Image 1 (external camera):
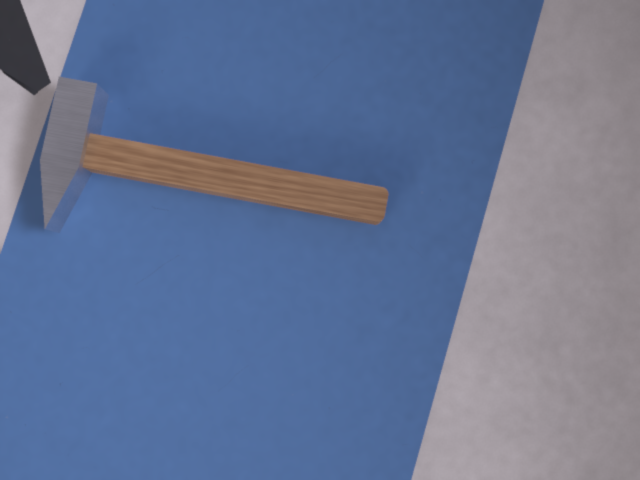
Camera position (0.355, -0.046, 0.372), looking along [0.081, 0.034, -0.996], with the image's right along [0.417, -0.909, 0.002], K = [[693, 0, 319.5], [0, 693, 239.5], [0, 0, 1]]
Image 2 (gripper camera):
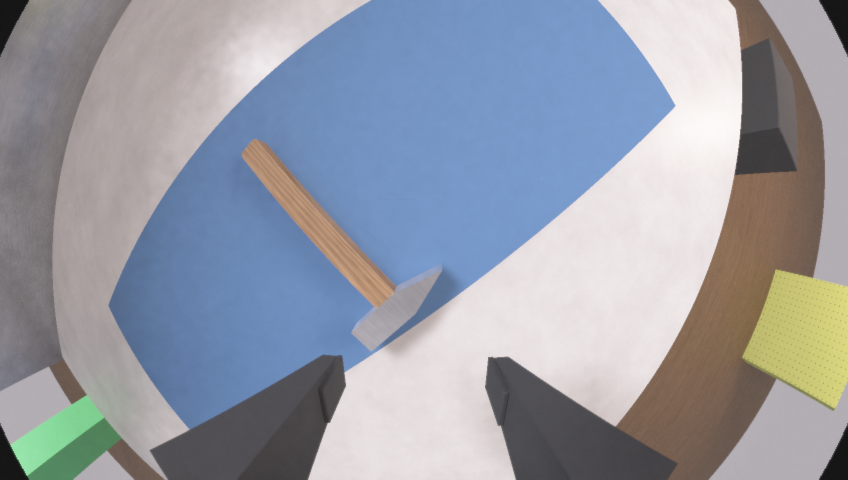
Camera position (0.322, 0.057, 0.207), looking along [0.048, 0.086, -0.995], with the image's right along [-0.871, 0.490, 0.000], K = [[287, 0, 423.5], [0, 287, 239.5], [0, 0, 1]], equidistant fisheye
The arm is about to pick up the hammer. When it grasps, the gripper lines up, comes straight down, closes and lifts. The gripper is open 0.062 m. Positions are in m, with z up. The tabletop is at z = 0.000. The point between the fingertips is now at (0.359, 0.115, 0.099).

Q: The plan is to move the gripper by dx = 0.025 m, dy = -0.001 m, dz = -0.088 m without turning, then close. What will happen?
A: It's held firmly, and lifts cleanly.

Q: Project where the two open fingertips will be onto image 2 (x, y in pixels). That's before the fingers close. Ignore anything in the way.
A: (346, 321) and (430, 323)
